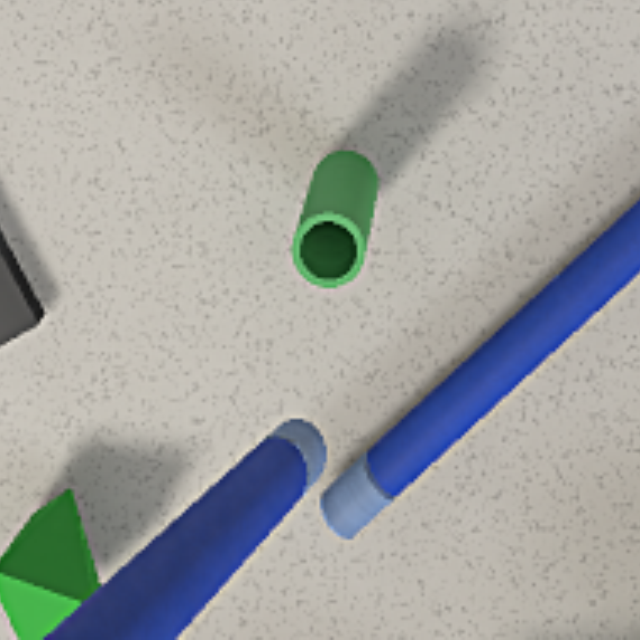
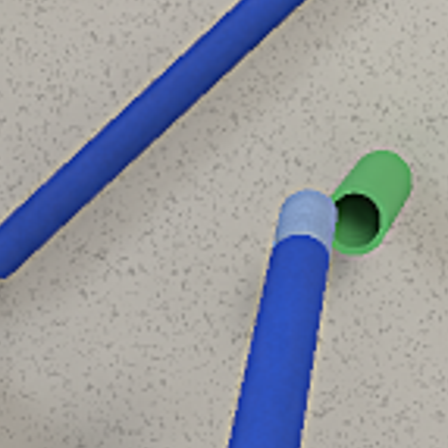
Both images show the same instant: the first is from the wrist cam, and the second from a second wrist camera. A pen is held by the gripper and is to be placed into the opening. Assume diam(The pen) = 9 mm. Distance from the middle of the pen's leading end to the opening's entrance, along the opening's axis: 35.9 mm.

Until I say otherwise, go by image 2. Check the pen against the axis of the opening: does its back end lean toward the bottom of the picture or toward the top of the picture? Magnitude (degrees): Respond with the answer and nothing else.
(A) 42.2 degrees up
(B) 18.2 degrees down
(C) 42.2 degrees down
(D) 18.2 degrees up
B
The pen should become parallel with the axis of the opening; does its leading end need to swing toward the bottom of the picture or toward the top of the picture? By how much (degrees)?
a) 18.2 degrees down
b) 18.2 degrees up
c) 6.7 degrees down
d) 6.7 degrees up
a
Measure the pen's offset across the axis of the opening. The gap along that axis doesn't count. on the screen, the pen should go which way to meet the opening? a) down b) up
a
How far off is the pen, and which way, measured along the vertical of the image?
12 mm toward the top
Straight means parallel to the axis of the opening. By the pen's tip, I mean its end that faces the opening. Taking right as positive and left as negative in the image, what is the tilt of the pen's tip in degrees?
-6.9°
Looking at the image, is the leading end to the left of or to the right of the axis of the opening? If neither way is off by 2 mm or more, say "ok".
ok
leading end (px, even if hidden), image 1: [298, 452]
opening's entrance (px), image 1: [328, 250]
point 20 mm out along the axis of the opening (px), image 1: [313, 312]
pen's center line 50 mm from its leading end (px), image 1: [189, 561]
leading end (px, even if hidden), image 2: [309, 211]
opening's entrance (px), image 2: [354, 220]
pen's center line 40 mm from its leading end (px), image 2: [274, 392]
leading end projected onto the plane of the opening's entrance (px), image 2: [356, 153]
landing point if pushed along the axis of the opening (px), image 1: [327, 322]
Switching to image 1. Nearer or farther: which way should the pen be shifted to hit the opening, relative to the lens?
Nearer
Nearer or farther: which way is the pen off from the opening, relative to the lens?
Farther
